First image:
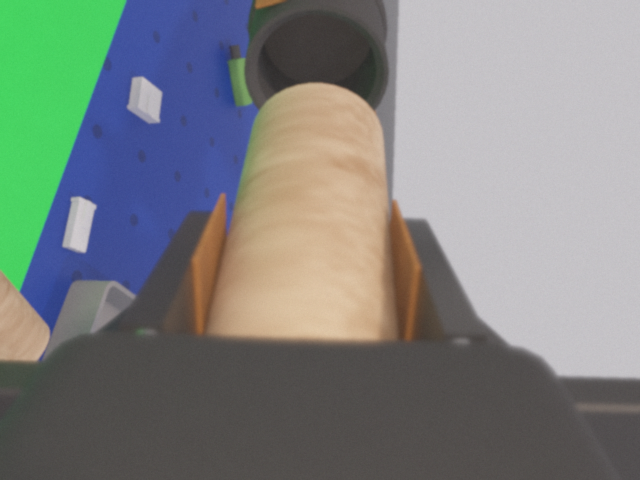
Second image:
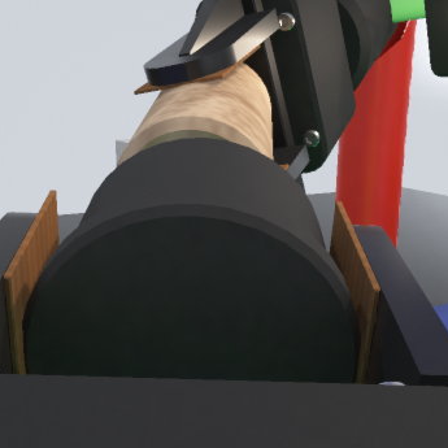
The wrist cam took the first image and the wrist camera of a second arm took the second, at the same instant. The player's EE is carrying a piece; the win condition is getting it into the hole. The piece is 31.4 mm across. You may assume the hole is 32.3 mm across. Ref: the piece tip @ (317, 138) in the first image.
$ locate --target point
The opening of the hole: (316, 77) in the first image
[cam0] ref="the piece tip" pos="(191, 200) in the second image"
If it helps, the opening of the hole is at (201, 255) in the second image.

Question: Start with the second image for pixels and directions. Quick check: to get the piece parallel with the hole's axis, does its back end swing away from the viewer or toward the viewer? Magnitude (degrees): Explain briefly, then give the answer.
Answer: Tip at (191, 200)
50 mm back along its center line: (209, 132)
If it were straight, that would be at (202, 128)
The difference has a component of 3.1 px away from the viewer
At about 3.87 px/mm, that's 3.1 / 3.87 = 0.8 mm
Its back end leans asin(0.8 / 50) = 1° that way, so its tip points toward the viewer
Answer: toward, 1°
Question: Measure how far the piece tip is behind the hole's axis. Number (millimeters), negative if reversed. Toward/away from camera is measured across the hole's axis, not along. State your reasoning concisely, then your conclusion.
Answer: The second image: tip at (191, 200), hole at (201, 255)
The first image: tip at (317, 138), hole at (316, 77)
Let g be the gap along the axis, d the offset away from the second image's camera, and s the offset to the right in the second image
s ≈ -2.7 mm
In the second image it looks 10.2 mm out along the axis: 0.43 g - 0.9 d - 0.02 s = 10.2
In the first image it looks 14.3 mm out along the axis: 0.49 g + 0.32 d - 0.81 s = 14.3
Solving: g = 24.5 mm, d = 0.4 mm
Answer: 0.4
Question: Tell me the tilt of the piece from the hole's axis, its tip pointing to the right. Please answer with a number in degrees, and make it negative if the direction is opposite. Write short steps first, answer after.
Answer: Tip at (191, 200)
50 mm back along its center line: (209, 132)
If it were straight, that would be at (202, 128)
The difference has a component of 8.1 px to the right
At about 3.97 px/mm, that's 8.1 / 3.97 = 2.0 mm
Its back end leans asin(2.0 / 50) = 2° that way, so its tip points to the left
Answer: -2
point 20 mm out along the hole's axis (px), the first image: (315, 119)
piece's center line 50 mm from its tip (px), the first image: (305, 297)
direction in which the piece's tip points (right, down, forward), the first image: [0.04, -0.69, 0.72]
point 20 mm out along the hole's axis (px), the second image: (205, 208)
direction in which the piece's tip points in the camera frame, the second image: [-0.05, 0.42, -0.91]
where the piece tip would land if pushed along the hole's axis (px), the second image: (184, 255)
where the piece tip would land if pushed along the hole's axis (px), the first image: (318, 86)
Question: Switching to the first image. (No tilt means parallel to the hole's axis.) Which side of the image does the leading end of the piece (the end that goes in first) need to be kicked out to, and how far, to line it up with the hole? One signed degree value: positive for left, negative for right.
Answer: 2°
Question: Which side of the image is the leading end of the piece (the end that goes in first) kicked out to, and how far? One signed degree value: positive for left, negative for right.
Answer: -2°
